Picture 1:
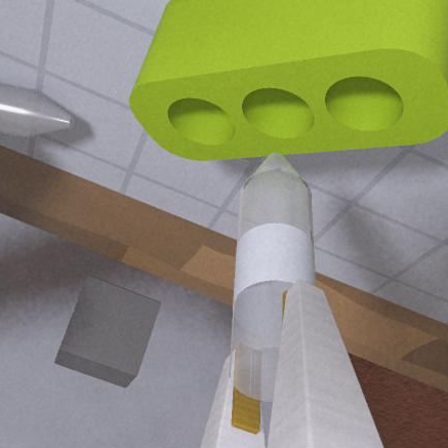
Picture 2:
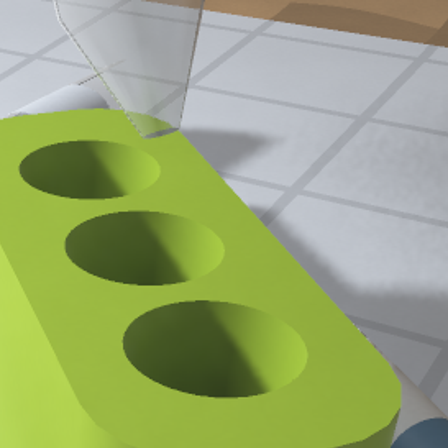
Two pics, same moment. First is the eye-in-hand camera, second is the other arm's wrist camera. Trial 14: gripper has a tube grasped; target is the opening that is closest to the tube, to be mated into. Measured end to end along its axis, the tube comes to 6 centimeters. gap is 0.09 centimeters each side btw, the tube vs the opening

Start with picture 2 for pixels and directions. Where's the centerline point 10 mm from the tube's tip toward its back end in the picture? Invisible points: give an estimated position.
[140, 36]
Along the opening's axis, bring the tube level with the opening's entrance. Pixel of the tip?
[151, 236]
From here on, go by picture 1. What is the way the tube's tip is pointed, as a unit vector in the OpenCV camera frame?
[0.04, -0.74, 0.67]
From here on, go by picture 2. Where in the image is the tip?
[161, 133]
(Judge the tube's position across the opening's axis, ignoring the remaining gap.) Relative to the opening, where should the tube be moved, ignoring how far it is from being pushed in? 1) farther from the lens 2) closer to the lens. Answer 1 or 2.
2
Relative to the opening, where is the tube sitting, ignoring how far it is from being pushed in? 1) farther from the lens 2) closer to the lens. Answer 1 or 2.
1
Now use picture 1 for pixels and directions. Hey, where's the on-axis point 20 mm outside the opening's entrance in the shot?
[257, 185]
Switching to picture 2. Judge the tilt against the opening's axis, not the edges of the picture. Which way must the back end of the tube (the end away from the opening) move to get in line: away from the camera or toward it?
Toward it
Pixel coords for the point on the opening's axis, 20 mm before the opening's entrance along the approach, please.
[159, 65]
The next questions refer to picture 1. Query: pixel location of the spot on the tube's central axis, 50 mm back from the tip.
[274, 329]
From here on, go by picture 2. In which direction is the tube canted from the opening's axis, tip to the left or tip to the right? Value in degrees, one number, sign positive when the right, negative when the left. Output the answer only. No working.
+16.9
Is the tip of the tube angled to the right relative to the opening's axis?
Yes
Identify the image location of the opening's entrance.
[143, 246]
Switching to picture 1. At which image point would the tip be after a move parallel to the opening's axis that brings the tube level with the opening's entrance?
[287, 117]
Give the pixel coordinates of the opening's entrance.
[277, 114]
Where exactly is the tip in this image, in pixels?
[275, 159]
